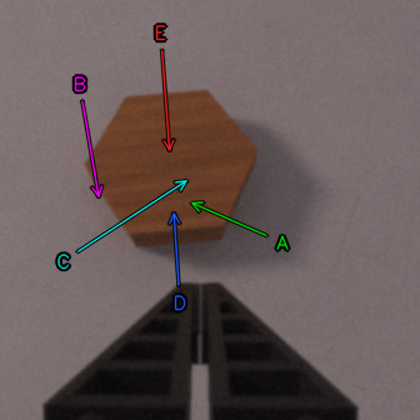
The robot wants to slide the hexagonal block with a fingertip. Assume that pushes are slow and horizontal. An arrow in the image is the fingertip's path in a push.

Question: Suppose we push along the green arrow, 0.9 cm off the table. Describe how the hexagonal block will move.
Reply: It slides, and turns clockwise by about 15° (seen from above).
